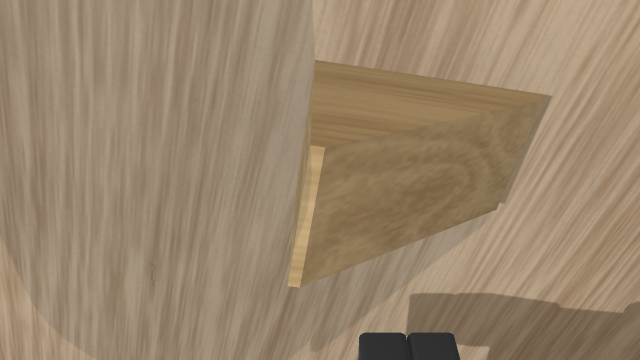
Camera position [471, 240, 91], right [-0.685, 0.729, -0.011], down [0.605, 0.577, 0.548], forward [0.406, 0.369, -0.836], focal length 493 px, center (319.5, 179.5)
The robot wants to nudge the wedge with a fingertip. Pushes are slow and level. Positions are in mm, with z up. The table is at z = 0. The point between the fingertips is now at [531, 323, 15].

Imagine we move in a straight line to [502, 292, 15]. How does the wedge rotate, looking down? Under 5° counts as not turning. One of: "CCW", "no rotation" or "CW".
CCW

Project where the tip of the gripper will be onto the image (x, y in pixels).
[411, 215]

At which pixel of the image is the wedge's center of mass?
[388, 161]

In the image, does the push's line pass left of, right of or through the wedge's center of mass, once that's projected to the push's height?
Right of it

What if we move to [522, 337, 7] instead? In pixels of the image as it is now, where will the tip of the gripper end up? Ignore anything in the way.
[464, 339]
